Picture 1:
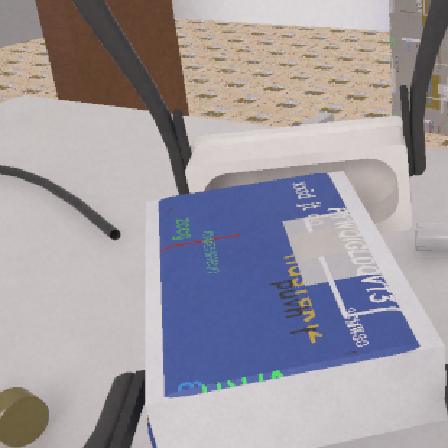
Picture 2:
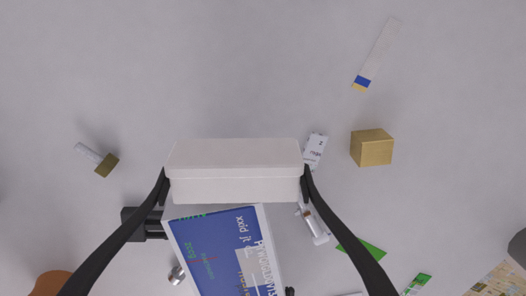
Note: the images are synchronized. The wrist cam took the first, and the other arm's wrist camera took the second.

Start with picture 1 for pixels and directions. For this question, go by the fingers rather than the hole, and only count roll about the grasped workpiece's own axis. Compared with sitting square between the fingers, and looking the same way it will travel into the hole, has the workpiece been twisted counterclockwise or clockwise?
counterclockwise
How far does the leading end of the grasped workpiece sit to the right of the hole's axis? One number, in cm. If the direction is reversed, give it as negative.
-1.5
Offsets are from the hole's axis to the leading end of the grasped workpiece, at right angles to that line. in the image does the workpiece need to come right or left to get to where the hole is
right
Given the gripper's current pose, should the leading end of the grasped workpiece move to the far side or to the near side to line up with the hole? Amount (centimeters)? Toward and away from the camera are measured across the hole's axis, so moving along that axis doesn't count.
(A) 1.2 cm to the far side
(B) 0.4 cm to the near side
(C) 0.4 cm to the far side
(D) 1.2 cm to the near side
B
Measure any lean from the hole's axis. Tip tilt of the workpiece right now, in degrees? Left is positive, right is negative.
+11°
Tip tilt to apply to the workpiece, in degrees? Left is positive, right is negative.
-11°
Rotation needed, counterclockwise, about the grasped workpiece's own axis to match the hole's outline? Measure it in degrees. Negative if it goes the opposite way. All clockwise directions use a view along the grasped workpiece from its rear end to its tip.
1
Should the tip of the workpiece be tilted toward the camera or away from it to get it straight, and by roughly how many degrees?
Toward the camera, 3°
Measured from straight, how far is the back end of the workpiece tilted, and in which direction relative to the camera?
3°, toward the camera
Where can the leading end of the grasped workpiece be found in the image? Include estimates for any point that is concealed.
(249, 215)
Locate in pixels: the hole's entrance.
(301, 199)
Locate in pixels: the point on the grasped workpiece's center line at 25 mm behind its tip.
(259, 251)
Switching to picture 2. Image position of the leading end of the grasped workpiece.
(211, 201)
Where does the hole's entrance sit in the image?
(237, 187)
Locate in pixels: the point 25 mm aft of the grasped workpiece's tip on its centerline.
(222, 232)
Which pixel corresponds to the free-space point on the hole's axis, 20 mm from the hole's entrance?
(238, 213)
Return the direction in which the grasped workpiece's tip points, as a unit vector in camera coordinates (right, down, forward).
[-0.18, -0.86, -0.48]
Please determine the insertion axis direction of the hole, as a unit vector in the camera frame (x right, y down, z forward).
[0.01, -0.88, -0.48]
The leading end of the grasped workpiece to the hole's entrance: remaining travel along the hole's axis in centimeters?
1.0 cm
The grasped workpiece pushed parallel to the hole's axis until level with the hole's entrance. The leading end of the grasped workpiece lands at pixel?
(210, 188)
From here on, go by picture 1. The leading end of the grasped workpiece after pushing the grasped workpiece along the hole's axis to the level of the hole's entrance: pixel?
(252, 202)
